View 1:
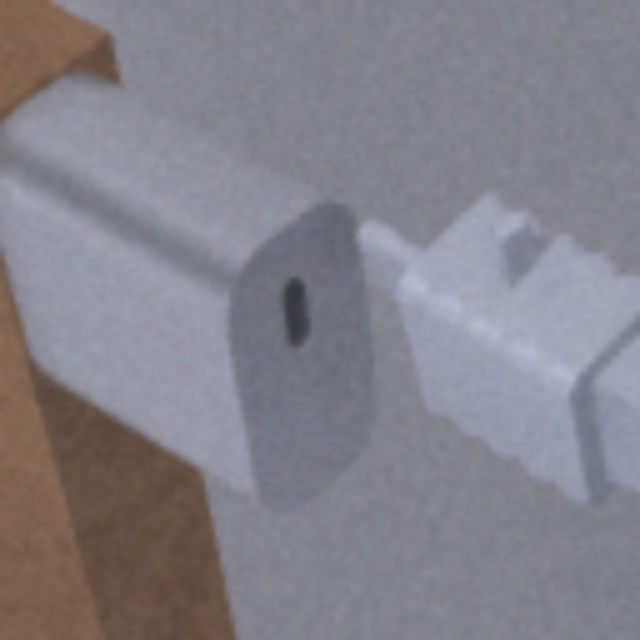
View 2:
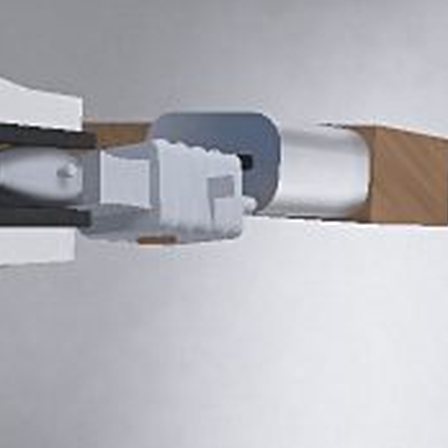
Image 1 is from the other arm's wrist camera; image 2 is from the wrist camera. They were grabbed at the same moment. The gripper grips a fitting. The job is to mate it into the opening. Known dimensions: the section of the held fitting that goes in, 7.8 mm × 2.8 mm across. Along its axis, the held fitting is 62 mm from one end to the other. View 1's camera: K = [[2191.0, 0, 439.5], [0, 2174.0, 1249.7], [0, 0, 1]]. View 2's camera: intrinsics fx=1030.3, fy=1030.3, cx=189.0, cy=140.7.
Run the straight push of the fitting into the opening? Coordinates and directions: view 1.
No. Swing the fitting's back end 2° toward the top of the picture and 2° further from the camera, pivoting on its tip. Twist it 9° clockwise, as seen from its back end. Shift the fitting 0.9 cm toward the bottom of the picture and 0.3 cm nearer to the camera. Then push it straight in.

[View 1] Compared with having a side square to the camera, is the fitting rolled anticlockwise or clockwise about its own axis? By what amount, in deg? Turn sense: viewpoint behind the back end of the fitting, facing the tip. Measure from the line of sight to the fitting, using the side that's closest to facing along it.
Clockwise, 32°

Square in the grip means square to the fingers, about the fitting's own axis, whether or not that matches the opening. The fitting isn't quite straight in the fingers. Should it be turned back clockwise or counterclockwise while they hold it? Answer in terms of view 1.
It should be turned back clockwise, 9 degrees.
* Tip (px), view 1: [372, 251]
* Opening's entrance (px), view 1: [298, 315]
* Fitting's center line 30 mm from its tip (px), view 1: [594, 384]
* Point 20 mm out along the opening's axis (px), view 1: [446, 398]
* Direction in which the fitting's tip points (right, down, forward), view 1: [-0.71, -0.60, 0.38]
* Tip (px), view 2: [238, 206]
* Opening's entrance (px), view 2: [234, 161]
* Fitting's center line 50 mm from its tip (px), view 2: [46, 179]
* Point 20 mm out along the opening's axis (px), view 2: [169, 154]
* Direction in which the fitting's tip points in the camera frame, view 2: [0.60, 0.13, 0.79]
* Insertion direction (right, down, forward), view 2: [0.61, 0.08, 0.79]
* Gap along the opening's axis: 0.3 cm
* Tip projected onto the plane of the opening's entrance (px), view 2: [247, 207]
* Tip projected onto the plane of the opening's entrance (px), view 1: [351, 240]
